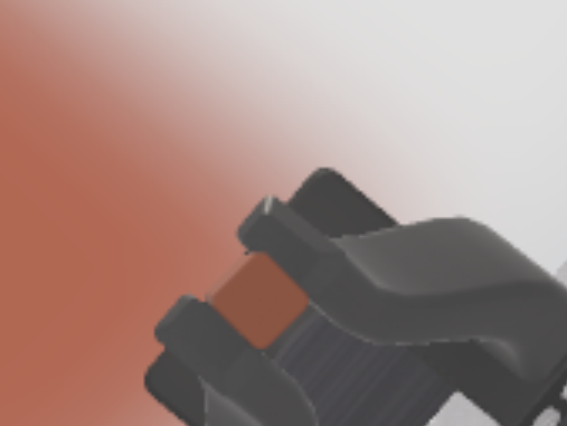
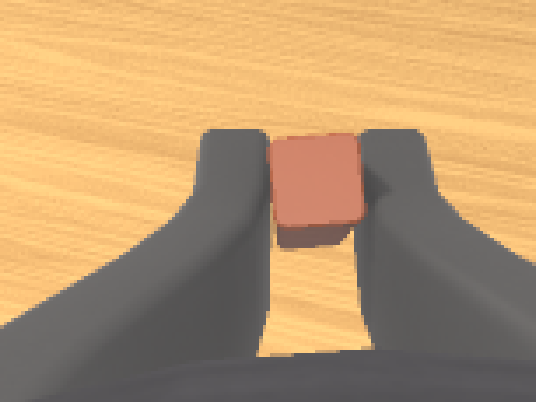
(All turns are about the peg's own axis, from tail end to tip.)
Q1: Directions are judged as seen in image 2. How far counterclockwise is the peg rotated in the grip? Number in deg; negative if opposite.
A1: +5

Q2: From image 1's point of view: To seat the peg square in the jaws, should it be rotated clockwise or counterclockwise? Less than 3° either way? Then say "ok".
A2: counterclockwise
